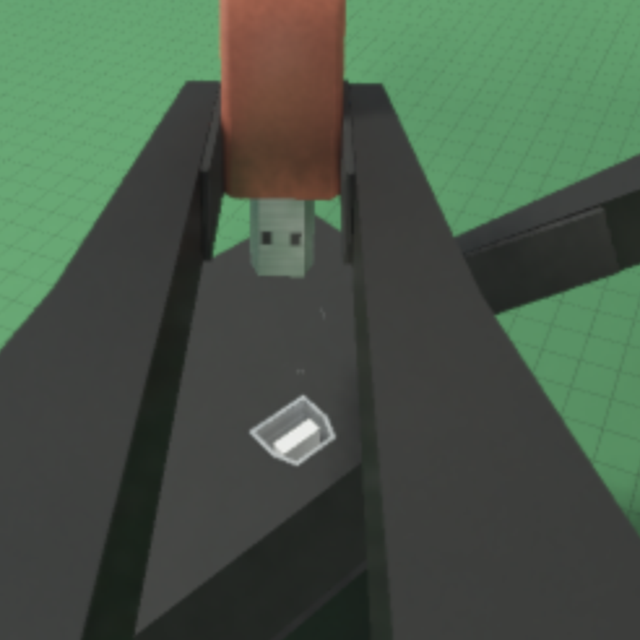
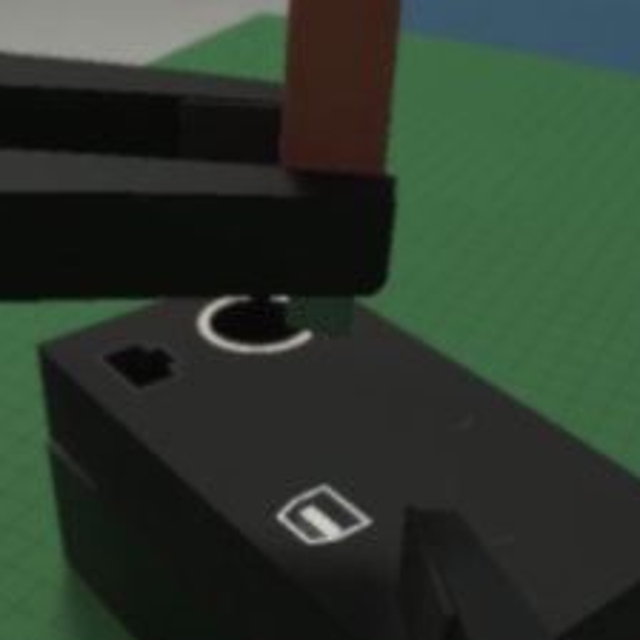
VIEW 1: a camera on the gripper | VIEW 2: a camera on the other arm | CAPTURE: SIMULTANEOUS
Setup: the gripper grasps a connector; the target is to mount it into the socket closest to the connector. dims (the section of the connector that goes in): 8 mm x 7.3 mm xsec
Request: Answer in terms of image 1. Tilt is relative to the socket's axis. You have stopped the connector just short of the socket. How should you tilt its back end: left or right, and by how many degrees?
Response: Left, 5.8°
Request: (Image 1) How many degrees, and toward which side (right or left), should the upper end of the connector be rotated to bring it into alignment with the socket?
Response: 5.8° to the left
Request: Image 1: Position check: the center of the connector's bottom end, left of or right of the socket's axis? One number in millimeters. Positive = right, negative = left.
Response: +1
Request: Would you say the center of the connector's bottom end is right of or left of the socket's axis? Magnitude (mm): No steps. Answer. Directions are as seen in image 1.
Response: 1 mm right
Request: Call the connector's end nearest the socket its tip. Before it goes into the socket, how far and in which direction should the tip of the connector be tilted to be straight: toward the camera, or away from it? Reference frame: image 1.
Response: 3.1° away from the camera
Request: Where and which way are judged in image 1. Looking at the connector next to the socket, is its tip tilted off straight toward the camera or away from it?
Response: Its tip is tilted off toward the camera.
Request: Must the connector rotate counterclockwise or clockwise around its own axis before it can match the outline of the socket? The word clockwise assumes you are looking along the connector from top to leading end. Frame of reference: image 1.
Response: counterclockwise
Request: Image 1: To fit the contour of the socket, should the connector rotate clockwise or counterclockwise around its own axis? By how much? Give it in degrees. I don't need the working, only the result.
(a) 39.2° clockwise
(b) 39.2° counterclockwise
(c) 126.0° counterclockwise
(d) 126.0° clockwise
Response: b
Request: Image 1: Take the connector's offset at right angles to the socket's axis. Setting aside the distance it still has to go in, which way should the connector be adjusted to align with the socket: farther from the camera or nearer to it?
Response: Farther
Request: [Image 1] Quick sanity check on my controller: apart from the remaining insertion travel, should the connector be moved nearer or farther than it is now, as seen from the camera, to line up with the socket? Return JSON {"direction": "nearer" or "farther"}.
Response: {"direction": "farther"}
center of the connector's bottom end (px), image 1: (282, 260)
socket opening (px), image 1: (296, 432)
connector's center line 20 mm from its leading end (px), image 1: (283, 119)
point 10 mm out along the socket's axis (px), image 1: (290, 378)
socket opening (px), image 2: (320, 516)
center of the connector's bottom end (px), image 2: (318, 315)
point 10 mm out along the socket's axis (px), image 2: (322, 455)
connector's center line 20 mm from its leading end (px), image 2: (331, 161)
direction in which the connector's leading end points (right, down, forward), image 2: [-0.02, 0.76, 0.65]
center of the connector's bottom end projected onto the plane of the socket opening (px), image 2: (314, 520)
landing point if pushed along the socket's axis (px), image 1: (301, 436)
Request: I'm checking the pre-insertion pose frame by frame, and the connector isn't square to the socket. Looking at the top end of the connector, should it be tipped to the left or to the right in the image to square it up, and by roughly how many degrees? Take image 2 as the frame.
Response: To the left, about 3.7°
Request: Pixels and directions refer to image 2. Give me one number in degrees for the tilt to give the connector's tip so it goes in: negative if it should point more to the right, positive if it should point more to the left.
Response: -3.7°
